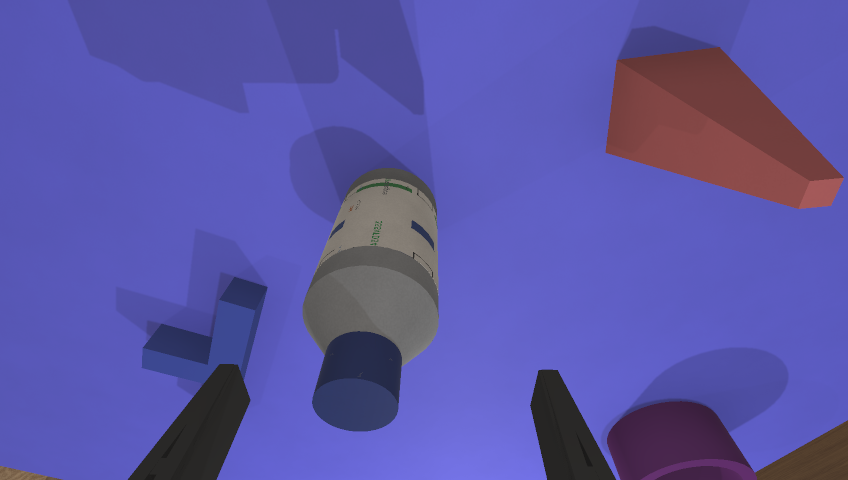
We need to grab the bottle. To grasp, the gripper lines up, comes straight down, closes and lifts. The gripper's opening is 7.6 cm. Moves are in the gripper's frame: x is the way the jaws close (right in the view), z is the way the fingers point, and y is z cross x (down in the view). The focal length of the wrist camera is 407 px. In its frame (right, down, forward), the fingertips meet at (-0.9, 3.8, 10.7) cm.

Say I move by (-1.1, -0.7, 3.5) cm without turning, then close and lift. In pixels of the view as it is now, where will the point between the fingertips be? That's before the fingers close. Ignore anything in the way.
(364, 279)

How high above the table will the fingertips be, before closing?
10.9 cm

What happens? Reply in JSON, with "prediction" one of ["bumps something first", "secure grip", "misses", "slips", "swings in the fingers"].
{"prediction": "misses"}
